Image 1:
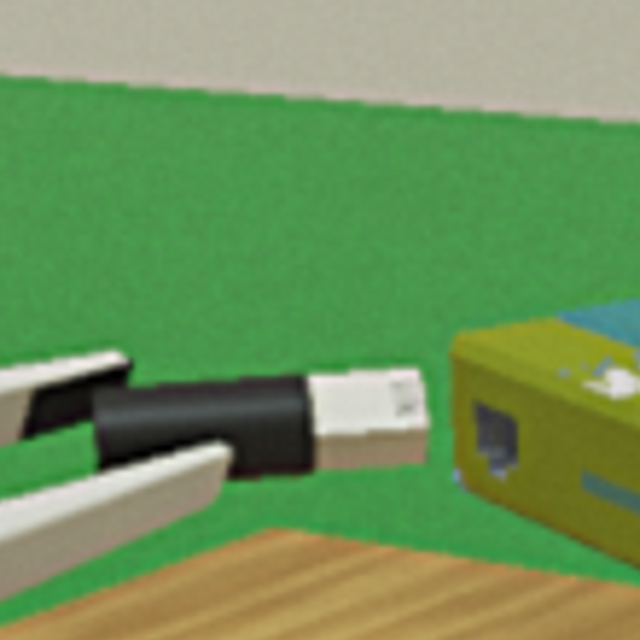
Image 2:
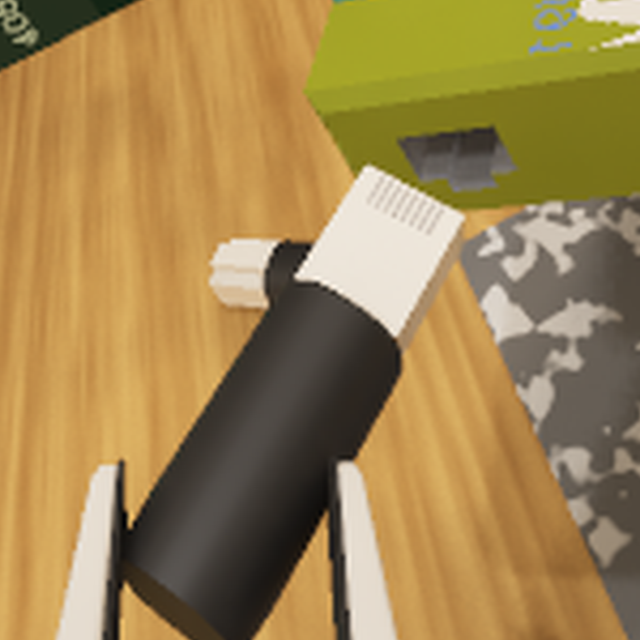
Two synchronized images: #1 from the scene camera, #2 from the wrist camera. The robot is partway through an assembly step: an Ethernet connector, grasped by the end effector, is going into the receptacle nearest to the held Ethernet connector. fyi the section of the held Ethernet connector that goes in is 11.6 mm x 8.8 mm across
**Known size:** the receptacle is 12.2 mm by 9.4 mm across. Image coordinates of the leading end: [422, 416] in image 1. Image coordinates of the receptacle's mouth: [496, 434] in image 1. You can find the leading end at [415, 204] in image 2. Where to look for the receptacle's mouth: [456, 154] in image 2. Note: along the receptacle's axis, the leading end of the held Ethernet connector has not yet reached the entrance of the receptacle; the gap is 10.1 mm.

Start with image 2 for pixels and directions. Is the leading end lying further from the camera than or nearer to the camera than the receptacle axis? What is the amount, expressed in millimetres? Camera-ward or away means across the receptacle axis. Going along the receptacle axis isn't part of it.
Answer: 3 mm nearer
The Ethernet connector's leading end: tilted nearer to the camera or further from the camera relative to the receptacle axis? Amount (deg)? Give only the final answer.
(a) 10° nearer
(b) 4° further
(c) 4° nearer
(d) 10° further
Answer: a
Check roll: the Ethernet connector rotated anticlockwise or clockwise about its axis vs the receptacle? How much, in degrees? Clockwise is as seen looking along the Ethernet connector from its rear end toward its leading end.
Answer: 27° clockwise
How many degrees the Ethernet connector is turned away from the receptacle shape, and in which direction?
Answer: 27° clockwise
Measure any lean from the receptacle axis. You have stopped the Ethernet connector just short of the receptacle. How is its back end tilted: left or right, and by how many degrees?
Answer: Left, 17°
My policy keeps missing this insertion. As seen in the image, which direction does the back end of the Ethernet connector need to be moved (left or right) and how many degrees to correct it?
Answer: Right, 17 degrees
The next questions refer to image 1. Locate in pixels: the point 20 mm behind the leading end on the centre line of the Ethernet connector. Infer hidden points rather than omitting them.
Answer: [274, 426]
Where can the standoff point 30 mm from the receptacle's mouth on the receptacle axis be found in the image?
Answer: [293, 469]
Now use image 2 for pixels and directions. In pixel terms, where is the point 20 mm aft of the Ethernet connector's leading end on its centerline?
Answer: [318, 367]
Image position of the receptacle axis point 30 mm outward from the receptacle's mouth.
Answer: [408, 402]
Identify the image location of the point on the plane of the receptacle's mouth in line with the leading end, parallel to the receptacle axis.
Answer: [430, 132]
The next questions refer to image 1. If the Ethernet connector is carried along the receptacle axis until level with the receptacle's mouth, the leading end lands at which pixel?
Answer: [490, 404]
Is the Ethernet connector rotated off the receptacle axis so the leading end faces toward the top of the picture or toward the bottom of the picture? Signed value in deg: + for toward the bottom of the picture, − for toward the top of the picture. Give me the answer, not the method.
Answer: +6
